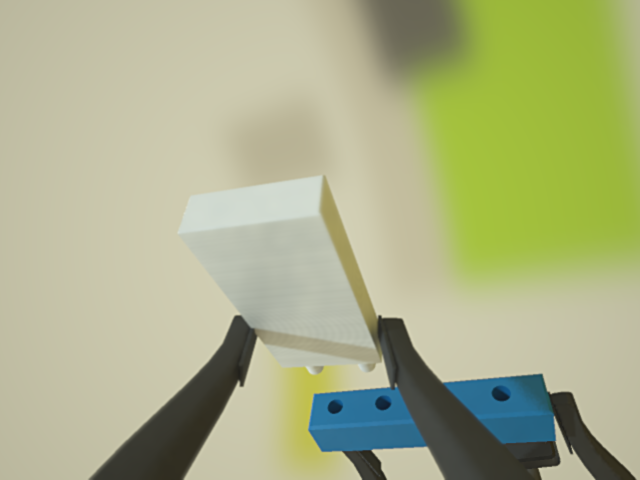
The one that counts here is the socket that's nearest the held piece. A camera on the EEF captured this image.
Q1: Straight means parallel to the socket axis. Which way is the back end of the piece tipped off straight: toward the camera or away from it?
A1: The back end is tipped toward the camera.

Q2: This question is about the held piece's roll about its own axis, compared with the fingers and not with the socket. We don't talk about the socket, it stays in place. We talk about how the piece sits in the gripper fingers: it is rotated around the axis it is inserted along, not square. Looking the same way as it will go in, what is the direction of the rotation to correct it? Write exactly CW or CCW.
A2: CCW

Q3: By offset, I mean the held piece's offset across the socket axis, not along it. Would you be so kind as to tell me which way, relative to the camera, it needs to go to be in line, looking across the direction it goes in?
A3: Toward the camera

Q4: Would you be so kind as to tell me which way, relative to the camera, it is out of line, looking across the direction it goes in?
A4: Away from the camera
